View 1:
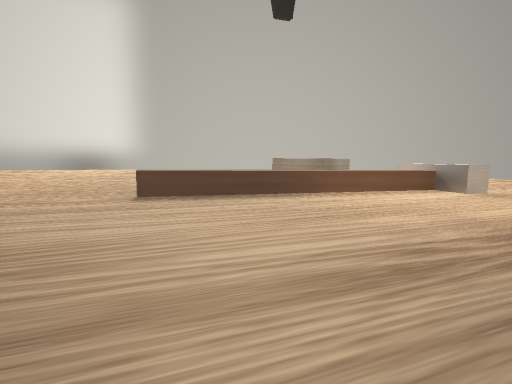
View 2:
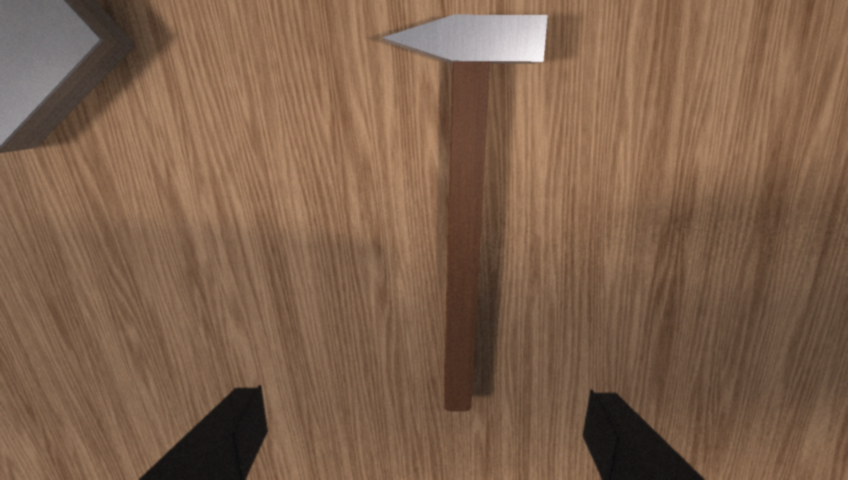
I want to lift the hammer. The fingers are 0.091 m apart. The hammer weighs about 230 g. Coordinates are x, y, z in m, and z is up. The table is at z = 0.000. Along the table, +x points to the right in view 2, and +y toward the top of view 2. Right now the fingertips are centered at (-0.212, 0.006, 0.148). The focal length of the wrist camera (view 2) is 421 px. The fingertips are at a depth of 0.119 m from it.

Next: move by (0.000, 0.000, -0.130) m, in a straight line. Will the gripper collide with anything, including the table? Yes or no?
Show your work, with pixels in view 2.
Path of the gripper's tip: (425, 410) to (426, 249)
Height above the table: 0.148 m to 0.018 m
Nothing is in the way.
Answer: No

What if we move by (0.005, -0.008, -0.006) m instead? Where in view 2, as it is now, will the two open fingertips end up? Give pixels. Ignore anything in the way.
(291, 415) and (590, 419)

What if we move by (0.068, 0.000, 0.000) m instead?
(503, 409) and (826, 414)

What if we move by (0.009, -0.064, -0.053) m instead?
(344, 440) and (545, 442)

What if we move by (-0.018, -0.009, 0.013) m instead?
(183, 471) and (530, 476)
